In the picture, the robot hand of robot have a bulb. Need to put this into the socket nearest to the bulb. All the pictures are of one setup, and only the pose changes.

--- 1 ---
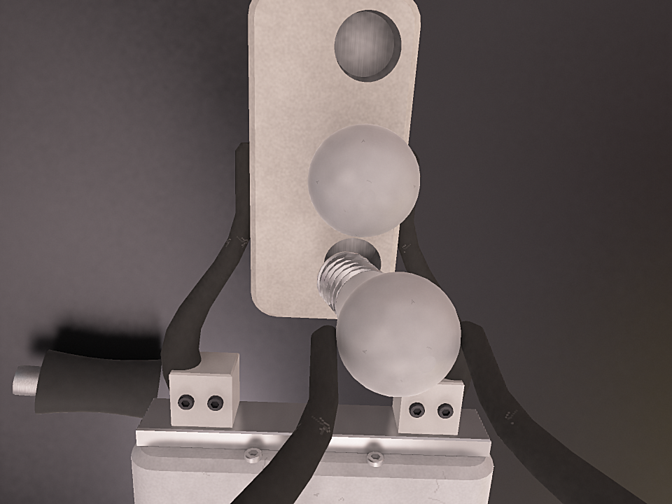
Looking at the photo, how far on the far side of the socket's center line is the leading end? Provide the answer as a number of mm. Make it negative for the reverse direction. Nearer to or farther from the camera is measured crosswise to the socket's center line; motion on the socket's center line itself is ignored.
-1.0
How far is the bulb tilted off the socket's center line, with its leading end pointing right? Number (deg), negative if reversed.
-19
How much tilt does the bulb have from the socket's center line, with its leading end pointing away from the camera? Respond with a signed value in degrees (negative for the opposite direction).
1

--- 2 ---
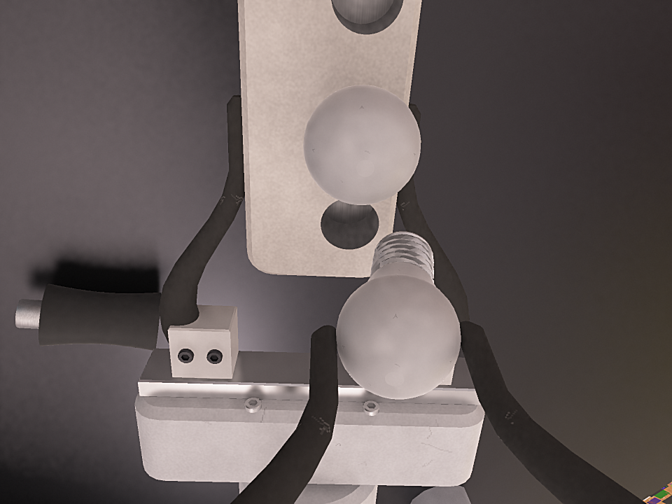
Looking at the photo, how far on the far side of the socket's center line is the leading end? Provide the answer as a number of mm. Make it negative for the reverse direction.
4.7
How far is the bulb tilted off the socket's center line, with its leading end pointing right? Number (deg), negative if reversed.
9

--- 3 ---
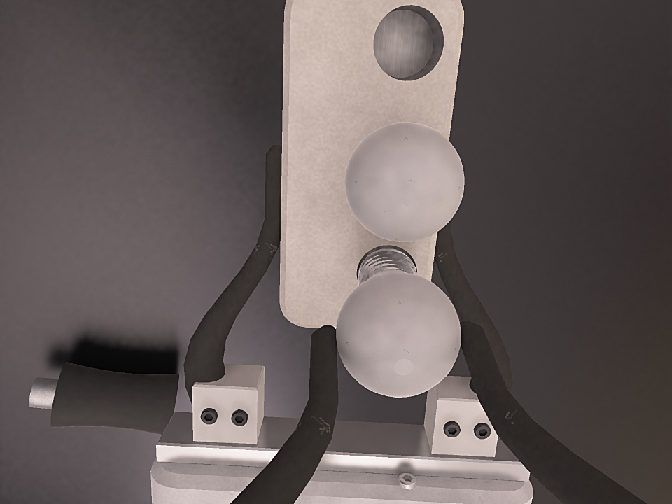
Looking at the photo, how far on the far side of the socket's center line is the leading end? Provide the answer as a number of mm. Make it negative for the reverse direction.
-0.2
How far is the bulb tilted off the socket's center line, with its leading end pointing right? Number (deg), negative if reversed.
0
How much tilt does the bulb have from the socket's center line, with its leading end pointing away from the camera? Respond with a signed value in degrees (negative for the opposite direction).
0

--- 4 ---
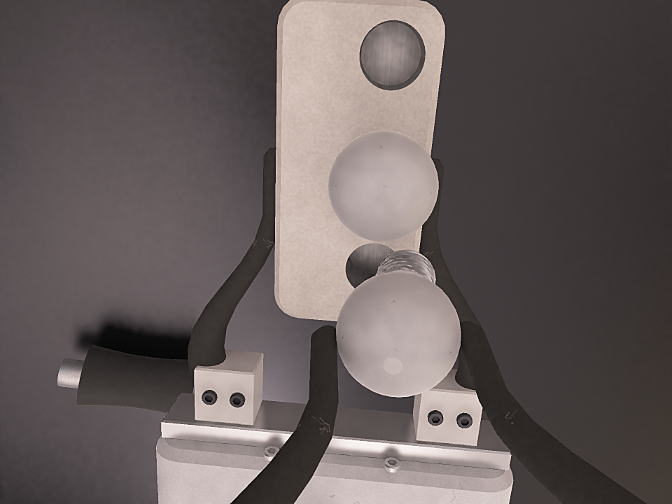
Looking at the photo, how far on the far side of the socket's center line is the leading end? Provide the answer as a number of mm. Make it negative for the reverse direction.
-1.9
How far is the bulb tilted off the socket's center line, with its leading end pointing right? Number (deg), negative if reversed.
6
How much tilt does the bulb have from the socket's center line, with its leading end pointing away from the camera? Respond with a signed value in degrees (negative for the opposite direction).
2

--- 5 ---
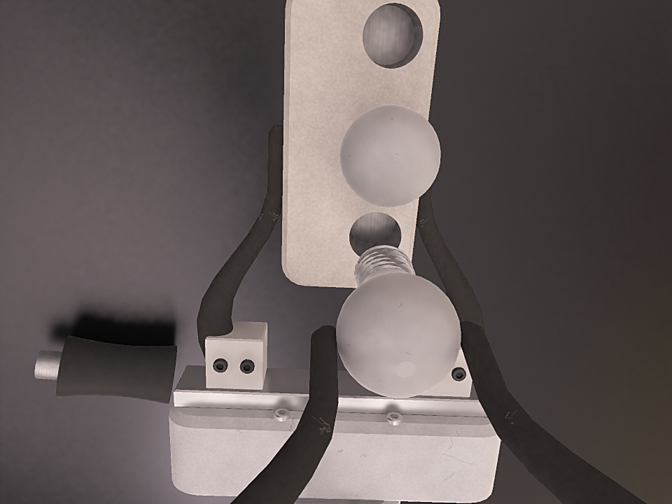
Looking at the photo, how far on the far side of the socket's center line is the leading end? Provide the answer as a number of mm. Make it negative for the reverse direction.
0.0
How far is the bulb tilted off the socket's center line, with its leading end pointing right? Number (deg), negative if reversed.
0
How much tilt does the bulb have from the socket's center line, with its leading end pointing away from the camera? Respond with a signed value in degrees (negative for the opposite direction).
0

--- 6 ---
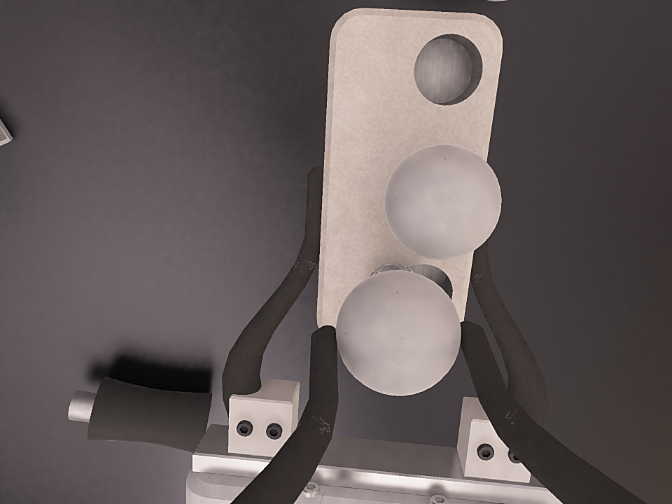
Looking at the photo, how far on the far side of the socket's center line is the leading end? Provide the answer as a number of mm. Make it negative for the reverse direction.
-2.3
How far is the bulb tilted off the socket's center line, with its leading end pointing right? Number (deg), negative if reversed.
-1
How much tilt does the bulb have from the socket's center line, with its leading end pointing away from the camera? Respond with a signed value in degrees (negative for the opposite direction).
6

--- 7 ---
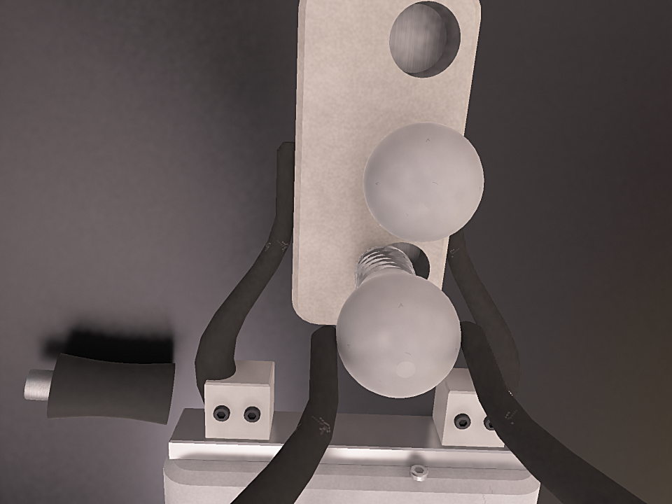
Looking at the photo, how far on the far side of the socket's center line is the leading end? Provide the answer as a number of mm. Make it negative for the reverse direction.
-1.6
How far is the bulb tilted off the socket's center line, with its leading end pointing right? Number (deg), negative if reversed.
0
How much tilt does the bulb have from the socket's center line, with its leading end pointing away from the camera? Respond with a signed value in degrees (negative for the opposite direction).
0

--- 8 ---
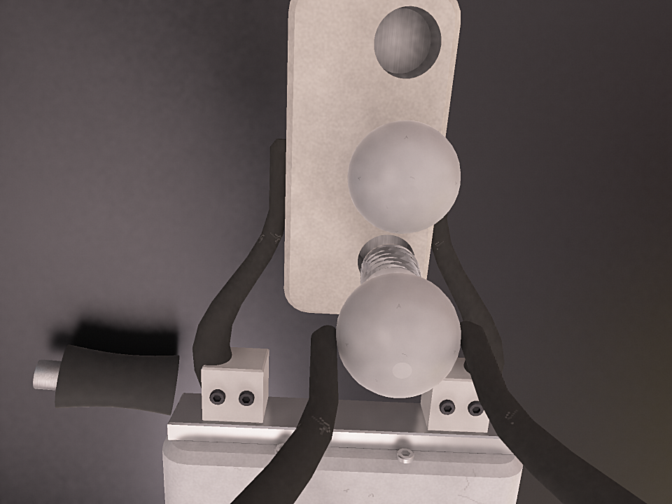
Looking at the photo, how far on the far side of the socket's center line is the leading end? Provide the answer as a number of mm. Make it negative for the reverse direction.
-1.5
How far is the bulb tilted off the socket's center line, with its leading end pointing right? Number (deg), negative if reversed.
2
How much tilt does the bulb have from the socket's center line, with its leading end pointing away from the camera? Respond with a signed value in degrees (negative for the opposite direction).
0
